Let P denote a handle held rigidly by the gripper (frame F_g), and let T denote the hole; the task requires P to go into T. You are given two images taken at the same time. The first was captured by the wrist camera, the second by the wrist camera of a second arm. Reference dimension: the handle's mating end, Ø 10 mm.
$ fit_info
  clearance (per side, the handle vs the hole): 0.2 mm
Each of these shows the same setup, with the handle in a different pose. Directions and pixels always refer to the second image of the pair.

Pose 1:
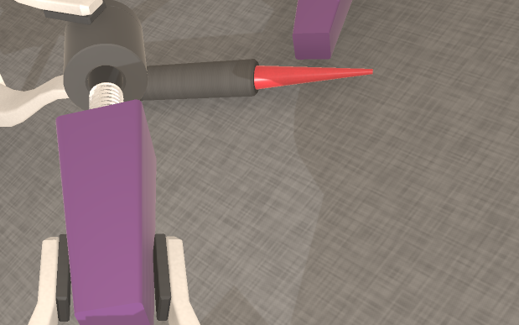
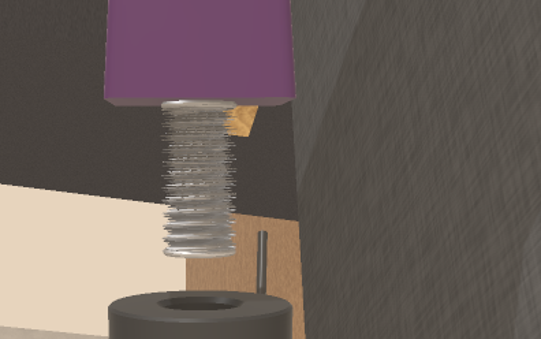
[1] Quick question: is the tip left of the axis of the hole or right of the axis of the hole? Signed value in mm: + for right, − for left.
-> -0.1

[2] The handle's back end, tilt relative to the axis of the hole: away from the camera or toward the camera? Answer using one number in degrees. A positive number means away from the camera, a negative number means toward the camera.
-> 0.0

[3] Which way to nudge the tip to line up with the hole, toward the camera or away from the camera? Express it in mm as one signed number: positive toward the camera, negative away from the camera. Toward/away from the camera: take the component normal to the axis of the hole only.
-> 0.0
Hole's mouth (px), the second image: x=200, y=303
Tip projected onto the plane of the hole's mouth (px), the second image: x=199, y=303
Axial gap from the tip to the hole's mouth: 6.5 mm

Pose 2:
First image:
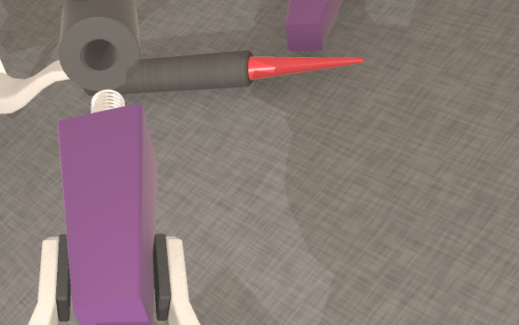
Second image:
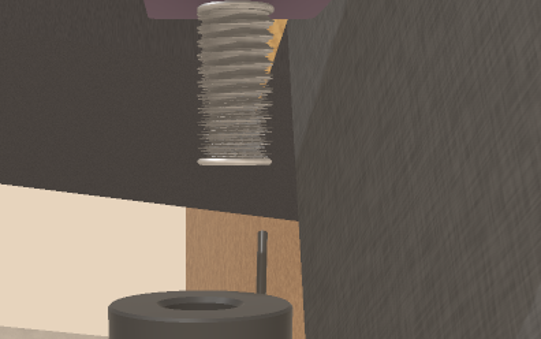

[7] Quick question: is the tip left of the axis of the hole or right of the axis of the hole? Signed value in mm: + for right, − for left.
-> 4.5

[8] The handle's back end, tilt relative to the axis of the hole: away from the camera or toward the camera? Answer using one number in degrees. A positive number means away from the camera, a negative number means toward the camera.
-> 0.5

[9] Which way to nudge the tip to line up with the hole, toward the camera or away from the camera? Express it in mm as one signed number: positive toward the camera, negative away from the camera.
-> 1.4
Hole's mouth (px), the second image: x=200, y=303
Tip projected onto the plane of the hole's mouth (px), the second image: x=233, y=301
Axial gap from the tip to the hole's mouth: 17.8 mm

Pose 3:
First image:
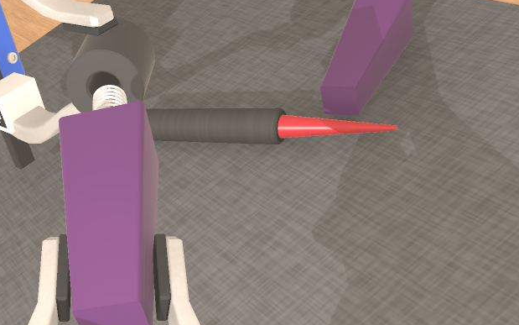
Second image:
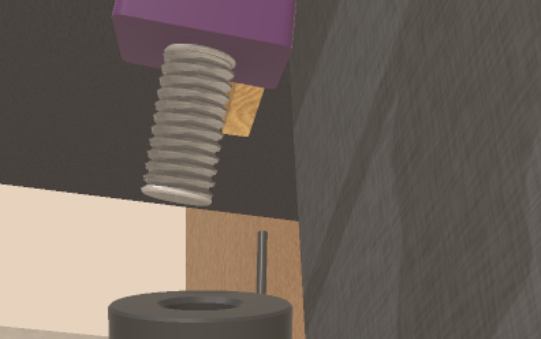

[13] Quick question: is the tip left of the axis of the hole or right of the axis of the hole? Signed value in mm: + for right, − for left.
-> -3.1

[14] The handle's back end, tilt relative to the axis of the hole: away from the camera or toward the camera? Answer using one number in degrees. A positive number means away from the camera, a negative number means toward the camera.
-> 9.6

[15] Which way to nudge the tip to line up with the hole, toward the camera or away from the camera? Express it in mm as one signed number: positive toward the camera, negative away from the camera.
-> 5.2
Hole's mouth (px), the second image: x=200, y=303
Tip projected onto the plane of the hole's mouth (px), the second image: x=177, y=297
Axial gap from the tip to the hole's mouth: 13.4 mm

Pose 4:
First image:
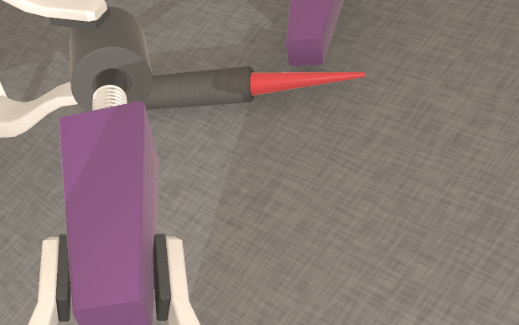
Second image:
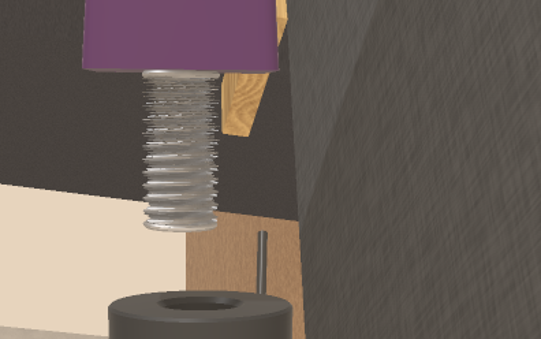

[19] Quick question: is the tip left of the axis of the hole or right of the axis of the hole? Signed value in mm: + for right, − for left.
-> -2.5

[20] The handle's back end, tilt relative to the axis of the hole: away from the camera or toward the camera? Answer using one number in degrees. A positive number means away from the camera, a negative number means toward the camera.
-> -3.2

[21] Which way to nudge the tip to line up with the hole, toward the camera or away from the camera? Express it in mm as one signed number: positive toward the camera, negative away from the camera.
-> -0.7
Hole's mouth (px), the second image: x=200, y=303
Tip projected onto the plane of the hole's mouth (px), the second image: x=181, y=304
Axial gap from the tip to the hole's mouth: 10.1 mm

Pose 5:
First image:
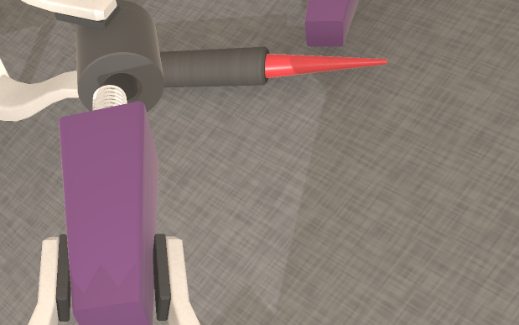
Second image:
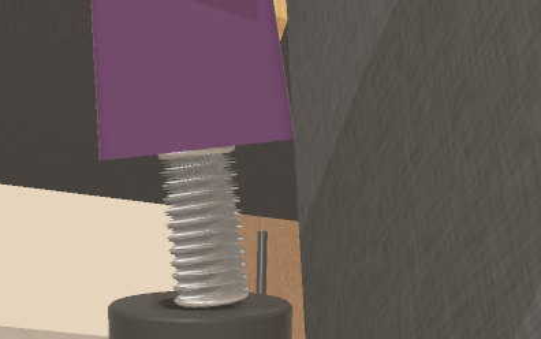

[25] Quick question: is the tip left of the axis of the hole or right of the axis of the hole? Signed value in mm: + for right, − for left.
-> 1.5

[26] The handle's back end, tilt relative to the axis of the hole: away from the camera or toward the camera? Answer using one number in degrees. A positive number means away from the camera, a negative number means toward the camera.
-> -1.2

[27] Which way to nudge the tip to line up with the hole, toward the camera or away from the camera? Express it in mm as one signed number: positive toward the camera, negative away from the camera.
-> -3.7
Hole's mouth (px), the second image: x=200, y=303
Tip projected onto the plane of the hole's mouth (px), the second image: x=212, y=307
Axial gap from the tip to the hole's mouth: 1.0 mm

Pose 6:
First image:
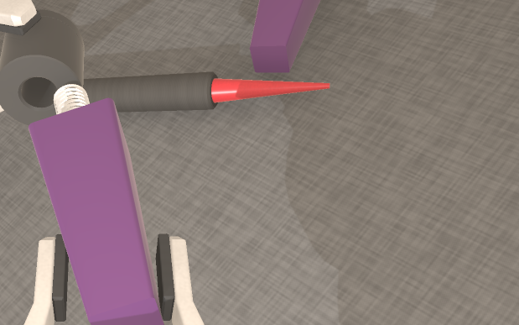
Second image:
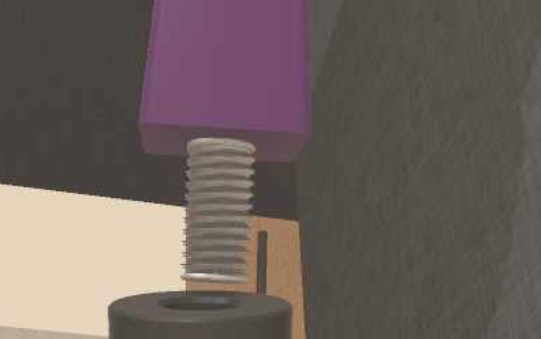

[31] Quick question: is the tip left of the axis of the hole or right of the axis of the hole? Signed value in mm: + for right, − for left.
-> 1.9

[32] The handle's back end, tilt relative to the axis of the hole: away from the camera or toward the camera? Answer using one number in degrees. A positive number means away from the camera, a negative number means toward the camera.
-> 10.3

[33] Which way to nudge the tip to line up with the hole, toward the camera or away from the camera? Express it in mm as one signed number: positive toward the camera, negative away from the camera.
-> 8.6
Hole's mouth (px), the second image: x=200, y=303
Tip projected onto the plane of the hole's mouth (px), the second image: x=214, y=293
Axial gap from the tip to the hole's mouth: 1.7 mm
